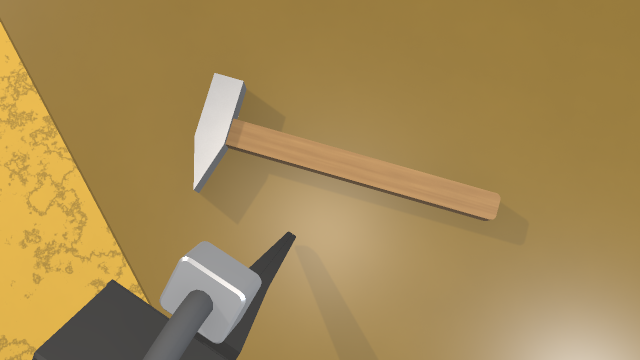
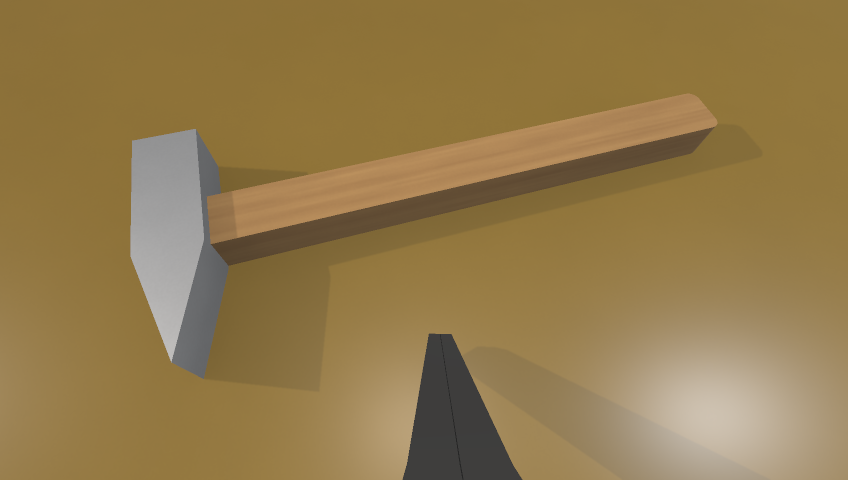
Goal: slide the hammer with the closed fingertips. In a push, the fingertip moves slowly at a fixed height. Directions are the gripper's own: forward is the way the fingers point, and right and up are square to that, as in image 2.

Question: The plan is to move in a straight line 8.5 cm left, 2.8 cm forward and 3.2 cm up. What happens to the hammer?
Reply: It slides along with almost no turn.

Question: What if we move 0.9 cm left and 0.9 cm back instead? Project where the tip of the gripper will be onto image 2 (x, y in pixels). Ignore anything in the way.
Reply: (410, 354)

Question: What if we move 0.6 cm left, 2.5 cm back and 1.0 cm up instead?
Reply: (421, 348)
